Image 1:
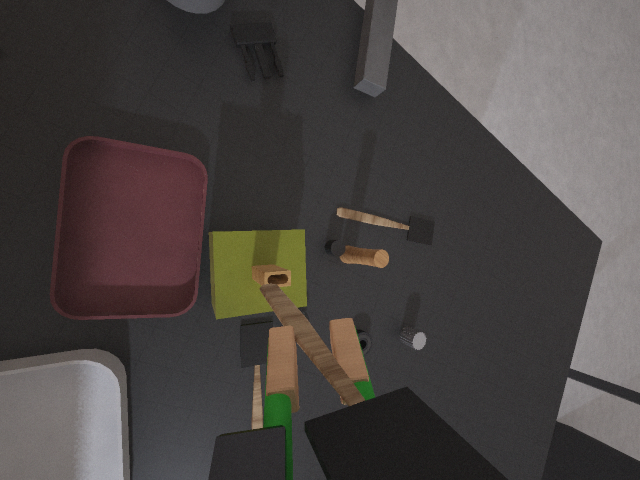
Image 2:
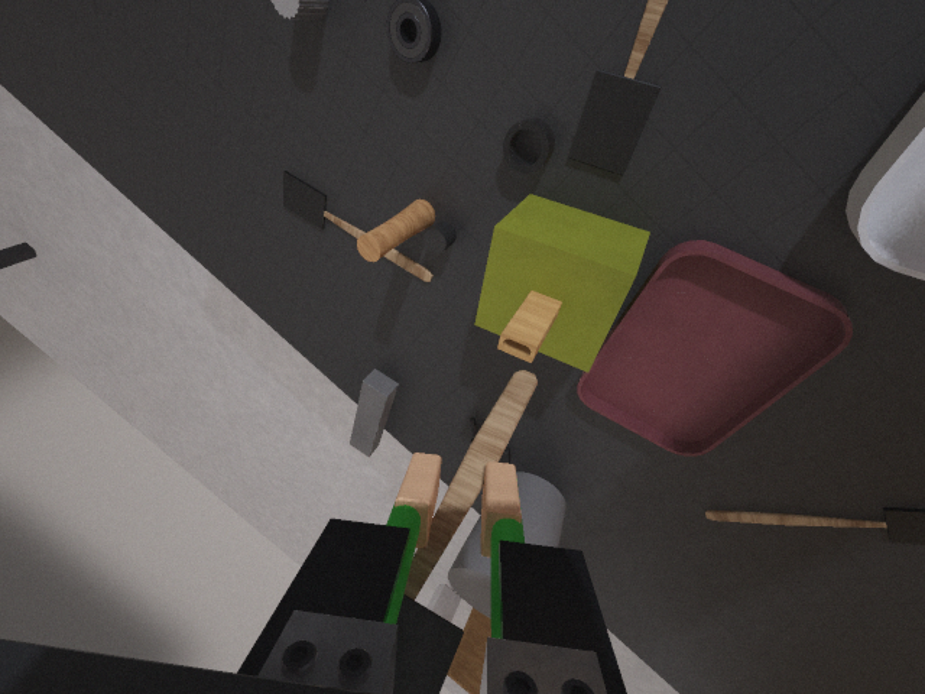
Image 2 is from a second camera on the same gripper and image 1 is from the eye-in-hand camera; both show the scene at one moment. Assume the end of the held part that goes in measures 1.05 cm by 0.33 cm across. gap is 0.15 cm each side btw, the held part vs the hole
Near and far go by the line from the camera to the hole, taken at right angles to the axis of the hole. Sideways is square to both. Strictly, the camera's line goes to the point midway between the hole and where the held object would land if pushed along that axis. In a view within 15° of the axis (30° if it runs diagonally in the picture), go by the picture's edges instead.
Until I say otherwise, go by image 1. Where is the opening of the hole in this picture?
[278, 279]
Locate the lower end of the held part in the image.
[267, 285]
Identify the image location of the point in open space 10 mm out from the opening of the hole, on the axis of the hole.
[282, 281]
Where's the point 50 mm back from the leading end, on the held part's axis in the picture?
[295, 322]
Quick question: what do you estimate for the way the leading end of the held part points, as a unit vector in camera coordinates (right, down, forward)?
[-0.40, -0.16, 0.90]
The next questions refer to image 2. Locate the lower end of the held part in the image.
[528, 373]
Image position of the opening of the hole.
[516, 347]
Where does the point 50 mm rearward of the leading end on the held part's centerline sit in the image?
[484, 452]
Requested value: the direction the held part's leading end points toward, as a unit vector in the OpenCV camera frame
[0.41, -0.45, 0.79]
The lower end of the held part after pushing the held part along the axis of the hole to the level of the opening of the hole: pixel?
[538, 355]
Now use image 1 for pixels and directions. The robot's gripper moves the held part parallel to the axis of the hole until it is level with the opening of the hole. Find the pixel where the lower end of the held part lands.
[262, 282]
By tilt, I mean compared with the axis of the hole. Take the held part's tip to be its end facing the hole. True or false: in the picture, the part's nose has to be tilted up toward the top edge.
False
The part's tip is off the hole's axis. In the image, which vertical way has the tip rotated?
Up
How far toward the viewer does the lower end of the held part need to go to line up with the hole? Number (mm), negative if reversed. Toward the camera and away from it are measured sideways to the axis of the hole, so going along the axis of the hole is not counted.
-7.9
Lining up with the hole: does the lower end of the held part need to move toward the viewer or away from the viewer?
away
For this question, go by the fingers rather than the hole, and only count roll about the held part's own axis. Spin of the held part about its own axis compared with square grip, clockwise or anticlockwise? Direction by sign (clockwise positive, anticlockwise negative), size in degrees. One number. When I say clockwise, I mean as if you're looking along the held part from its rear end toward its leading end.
6
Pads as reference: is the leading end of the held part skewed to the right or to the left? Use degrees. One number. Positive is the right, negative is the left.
-19
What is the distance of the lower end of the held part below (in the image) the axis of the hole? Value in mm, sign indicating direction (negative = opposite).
6.4
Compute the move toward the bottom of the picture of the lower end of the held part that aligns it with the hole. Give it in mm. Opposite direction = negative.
-6.4
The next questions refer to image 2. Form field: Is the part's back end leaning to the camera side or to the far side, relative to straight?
The back end leans 8° to the camera side.
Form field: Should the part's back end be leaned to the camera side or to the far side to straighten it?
The back end should be leaned 8° to the far side.
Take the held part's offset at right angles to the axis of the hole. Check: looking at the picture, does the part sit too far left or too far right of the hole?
Too far right
